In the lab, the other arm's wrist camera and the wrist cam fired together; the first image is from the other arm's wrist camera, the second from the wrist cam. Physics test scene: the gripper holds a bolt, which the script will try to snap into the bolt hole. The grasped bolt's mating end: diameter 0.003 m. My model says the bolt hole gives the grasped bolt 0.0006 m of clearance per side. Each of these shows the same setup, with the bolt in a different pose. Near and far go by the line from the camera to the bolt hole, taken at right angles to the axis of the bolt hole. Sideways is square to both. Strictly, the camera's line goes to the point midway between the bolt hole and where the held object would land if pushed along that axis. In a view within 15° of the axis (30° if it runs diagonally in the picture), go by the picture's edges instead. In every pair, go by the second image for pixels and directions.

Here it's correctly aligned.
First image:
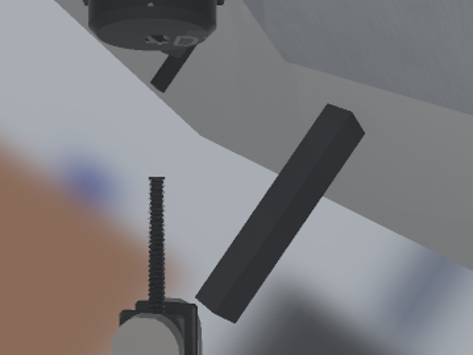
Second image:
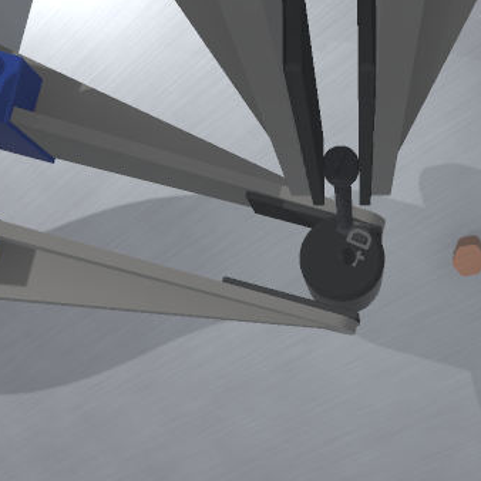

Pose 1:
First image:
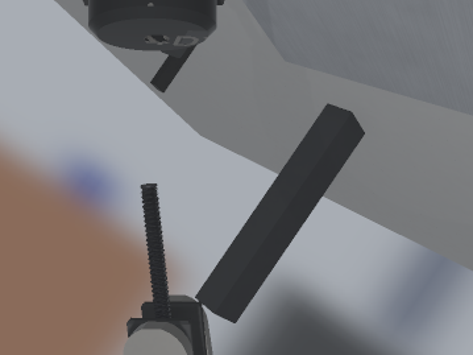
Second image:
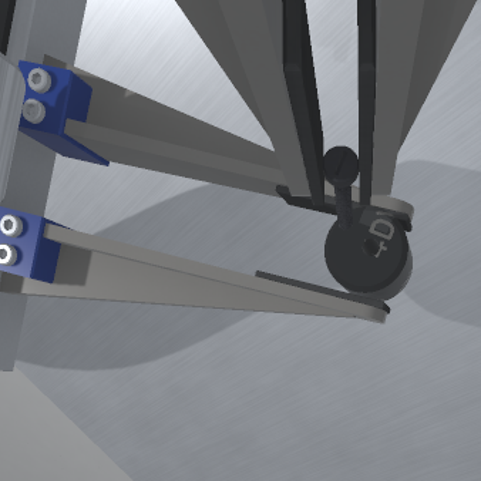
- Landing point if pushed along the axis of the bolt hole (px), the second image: x=363, y=251

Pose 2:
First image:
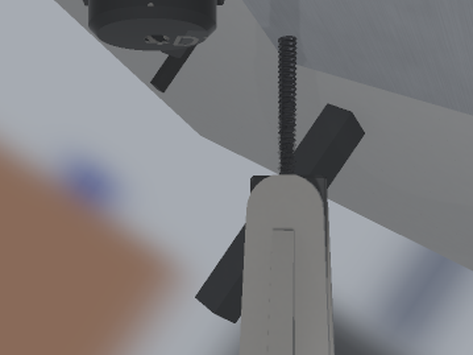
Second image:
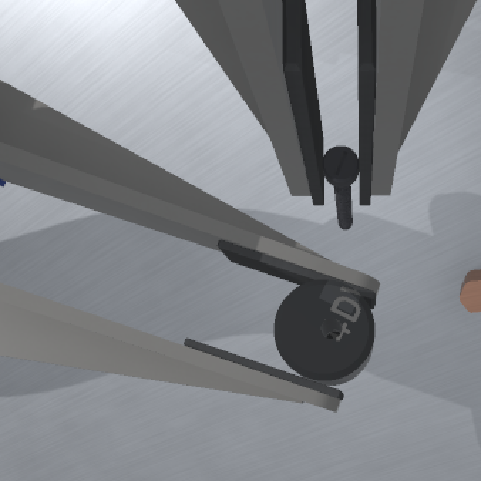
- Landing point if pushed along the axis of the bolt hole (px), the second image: x=345, y=224

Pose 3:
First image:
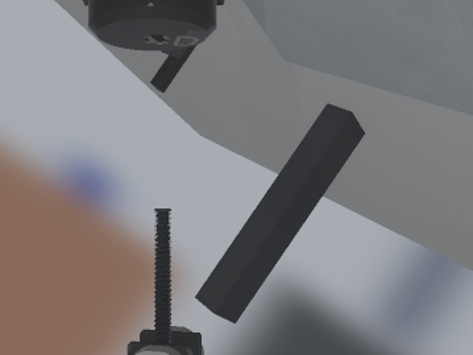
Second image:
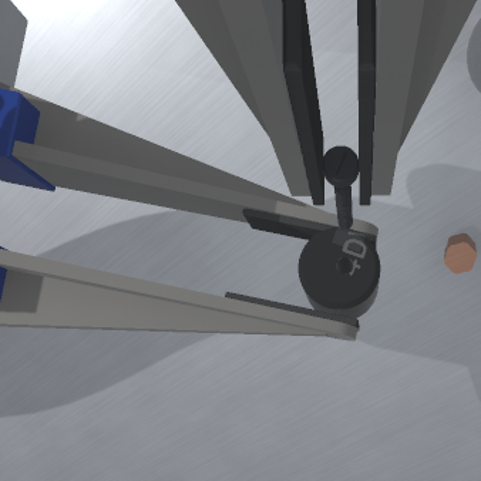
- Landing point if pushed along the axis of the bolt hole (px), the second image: x=348, y=262
